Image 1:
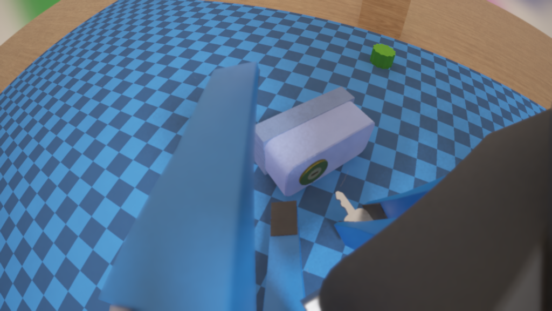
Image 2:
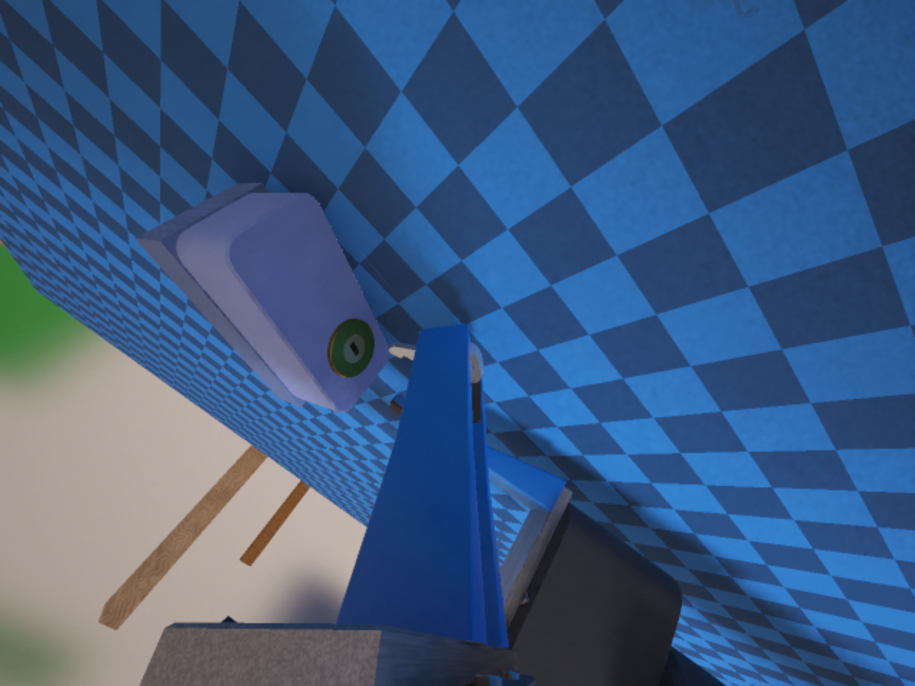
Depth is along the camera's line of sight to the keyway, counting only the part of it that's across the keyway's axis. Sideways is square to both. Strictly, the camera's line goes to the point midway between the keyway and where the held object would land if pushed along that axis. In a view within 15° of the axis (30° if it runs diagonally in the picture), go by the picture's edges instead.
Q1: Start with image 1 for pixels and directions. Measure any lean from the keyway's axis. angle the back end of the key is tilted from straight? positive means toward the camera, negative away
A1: -4°
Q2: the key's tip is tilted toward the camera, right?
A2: yes
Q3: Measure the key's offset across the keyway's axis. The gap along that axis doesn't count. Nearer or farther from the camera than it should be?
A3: farther
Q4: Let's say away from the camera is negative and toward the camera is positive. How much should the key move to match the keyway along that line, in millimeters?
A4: +2.9 mm
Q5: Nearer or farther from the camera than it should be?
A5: farther
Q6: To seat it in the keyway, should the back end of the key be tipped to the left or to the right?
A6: right
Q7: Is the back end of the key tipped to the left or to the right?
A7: left
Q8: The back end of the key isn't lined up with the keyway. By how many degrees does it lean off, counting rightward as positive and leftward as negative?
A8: -4°
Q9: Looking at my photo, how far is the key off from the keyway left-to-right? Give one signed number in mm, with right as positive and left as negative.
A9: +3.1 mm
